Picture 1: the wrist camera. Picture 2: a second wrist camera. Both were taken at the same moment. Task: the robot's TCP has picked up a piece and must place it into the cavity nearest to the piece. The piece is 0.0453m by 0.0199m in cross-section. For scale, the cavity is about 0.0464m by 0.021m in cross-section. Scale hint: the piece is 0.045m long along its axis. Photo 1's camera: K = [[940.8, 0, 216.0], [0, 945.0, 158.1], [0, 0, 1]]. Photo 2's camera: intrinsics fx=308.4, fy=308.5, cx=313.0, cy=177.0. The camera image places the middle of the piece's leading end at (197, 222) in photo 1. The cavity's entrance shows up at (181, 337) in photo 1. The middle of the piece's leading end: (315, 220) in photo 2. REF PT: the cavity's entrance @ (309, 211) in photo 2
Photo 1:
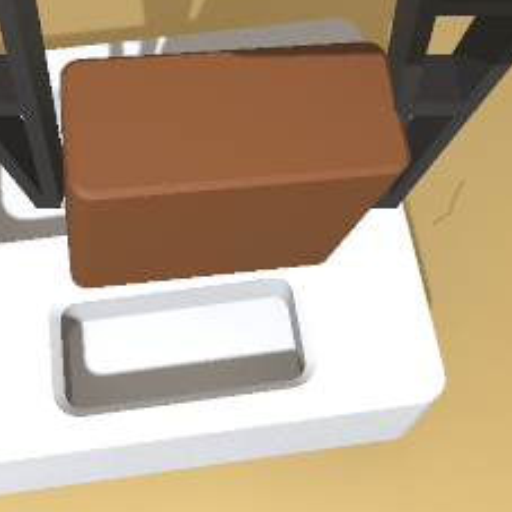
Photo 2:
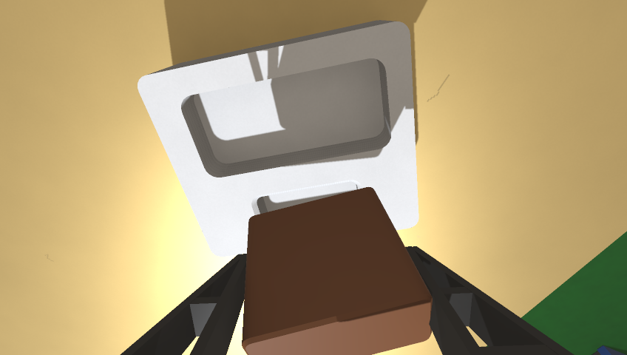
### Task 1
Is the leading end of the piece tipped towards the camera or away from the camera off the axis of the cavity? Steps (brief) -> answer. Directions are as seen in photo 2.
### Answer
If it were straight, the piece would be seen about 36° from end-on
It's seen about 41° from end-on
Its back end leans 41 - 36 = 5° away from the camera, so its leading end points towards the camera
=> towards

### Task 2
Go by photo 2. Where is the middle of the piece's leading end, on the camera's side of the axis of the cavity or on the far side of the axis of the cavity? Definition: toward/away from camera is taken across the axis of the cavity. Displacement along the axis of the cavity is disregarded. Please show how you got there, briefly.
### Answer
Photo 2: leading end at (315, 220), cavity at (309, 211)
Photo 1: leading end at (197, 222), cavity at (181, 337)
Let g be the gap along the axis, d the offset away from photo 2's camera, and s the offset to the right in photo 2
s ≈ 2.5 mm
In photo 2 it looks 3.5 mm out along the axis: 0.56 g + 0.83 d - 0.01 s = 3.5
In photo 1 it looks 19.2 mm out along the axis: 0.29 g - 0.94 d - 0.19 s = 19.2
Solving: g = 25.6 mm, d = -13.0 mm
=> camera's side

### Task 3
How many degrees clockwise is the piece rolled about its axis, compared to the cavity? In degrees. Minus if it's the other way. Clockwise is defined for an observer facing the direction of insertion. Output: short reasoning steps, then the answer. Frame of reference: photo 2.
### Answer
Across its leading end, its midline runs from (257, 235) to (373, 206)
Matched to the cavity, that would run from (257, 234) to (373, 206)
So it's rolled about 1° counterclockwise
=> -1

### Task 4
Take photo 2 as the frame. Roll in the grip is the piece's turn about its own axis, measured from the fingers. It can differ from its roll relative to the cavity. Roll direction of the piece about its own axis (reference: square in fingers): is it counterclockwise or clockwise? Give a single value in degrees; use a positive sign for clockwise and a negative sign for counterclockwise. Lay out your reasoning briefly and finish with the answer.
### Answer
Across its leading end, its midline runs from (257, 235) to (373, 206)
Square in the fingers, that would run from (255, 229) to (373, 212)
So it's rolled about 8° counterclockwise
=> -8

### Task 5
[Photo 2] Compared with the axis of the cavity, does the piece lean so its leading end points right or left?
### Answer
left

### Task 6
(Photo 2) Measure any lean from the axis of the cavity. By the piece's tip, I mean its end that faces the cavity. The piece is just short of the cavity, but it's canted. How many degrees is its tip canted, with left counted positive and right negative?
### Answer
+8°

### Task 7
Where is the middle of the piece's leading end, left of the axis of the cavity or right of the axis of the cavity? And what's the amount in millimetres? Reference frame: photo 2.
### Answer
right, 2.5 mm

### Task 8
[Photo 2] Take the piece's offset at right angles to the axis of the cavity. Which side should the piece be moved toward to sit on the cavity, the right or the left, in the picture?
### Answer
left

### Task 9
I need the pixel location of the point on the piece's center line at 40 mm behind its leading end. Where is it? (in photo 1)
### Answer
(231, 129)

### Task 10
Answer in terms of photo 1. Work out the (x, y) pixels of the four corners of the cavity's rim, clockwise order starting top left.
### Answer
(57, 301), (290, 271), (309, 375), (64, 408)

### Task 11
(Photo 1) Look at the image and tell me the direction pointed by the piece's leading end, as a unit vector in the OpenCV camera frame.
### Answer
[-0.14, 0.38, 0.92]

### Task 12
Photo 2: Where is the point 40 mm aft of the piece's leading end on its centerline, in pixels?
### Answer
(338, 322)

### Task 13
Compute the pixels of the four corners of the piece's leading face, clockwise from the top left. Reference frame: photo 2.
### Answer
(249, 217), (371, 186), (375, 224), (264, 252)

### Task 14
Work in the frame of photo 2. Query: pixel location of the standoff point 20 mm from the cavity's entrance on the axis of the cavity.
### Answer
(308, 239)

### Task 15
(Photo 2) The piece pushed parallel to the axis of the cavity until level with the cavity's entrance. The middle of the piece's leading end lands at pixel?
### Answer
(315, 186)

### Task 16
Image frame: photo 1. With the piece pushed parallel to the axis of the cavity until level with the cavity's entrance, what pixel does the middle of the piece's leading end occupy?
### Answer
(199, 275)
